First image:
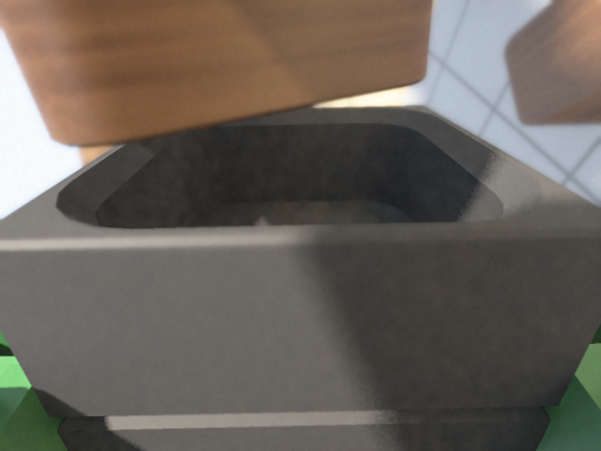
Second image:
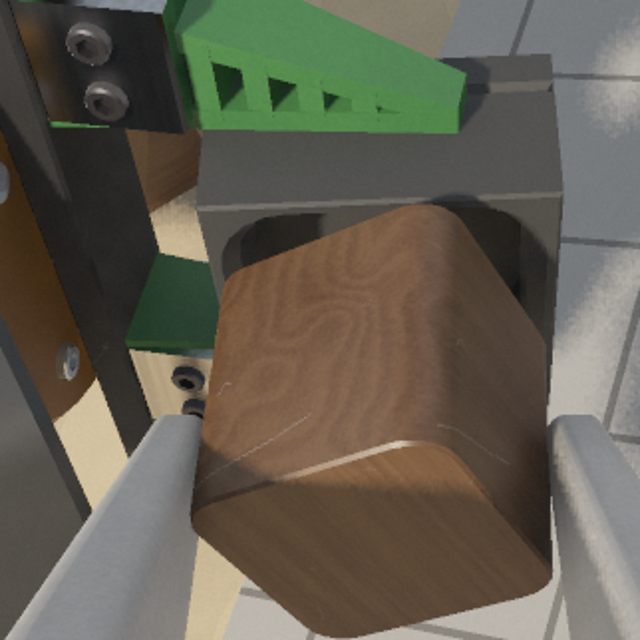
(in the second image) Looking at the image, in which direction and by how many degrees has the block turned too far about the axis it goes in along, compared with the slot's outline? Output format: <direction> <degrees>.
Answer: counterclockwise 26

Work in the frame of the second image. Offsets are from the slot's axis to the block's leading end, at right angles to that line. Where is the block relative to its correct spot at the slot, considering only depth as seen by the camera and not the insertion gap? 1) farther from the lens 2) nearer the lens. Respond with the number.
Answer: 2

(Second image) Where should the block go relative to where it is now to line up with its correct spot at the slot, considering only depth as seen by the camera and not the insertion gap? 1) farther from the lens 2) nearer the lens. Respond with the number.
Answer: 1

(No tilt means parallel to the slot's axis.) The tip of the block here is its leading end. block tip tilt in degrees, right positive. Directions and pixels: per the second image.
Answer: 2

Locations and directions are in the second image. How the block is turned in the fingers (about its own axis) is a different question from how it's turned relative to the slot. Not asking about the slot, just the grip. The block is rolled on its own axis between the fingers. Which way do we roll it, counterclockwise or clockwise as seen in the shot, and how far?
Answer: Clockwise, 30°

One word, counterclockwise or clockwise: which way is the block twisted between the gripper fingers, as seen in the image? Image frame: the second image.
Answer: counterclockwise

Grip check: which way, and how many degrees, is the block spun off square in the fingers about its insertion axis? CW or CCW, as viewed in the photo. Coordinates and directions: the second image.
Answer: CCW 30°

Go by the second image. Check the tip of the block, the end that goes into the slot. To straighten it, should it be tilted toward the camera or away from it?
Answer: Toward the camera

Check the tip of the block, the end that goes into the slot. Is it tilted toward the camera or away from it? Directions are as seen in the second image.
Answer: Away from it

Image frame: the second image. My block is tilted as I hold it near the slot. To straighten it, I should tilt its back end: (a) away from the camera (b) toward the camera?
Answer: a
